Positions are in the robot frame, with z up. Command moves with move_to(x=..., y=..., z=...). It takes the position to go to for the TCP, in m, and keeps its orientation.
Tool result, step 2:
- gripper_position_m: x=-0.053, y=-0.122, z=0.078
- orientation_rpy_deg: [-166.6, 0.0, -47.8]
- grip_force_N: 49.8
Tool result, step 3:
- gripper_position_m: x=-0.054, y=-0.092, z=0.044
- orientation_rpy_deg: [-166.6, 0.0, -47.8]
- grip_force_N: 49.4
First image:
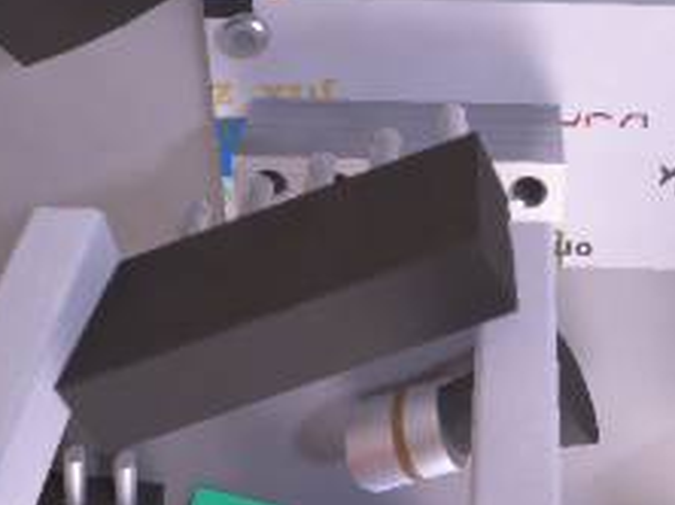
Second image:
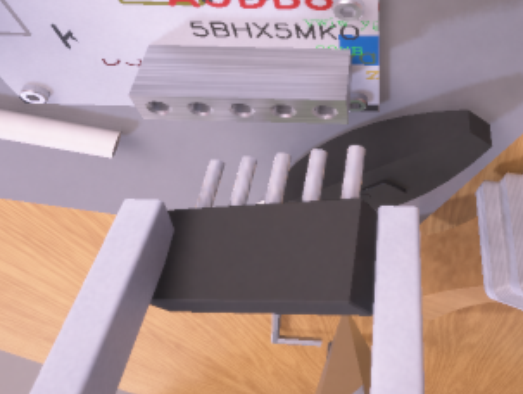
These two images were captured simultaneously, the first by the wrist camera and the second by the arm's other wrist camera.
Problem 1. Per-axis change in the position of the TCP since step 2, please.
x=-0.001, y=0.030, z=-0.034
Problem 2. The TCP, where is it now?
x=-0.054, y=-0.092, z=0.044
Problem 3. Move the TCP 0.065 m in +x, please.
move_to(x=0.011, y=-0.092, z=0.044)
